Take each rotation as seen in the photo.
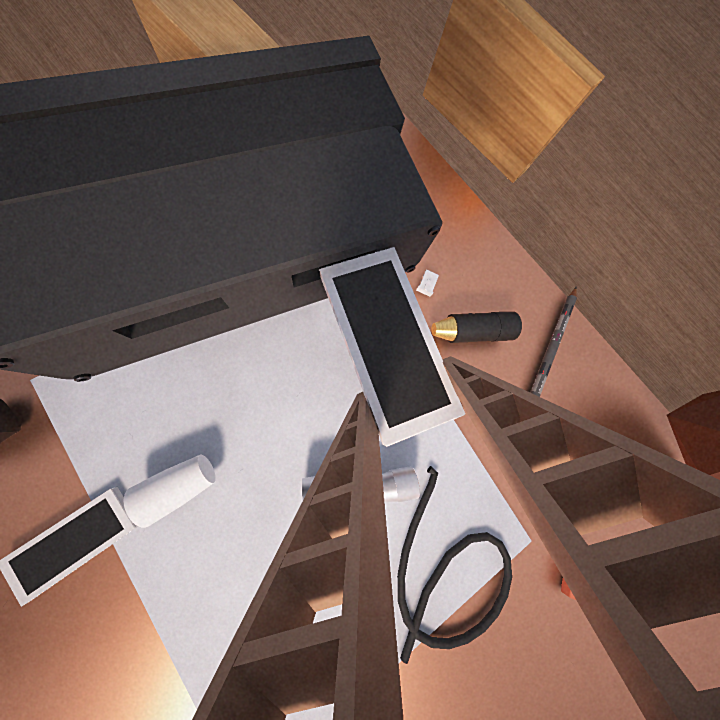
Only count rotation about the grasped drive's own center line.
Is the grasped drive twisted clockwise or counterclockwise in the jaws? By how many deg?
clockwise, 18 degrees
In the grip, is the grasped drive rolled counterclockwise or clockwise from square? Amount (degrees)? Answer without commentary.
clockwise, 18 degrees
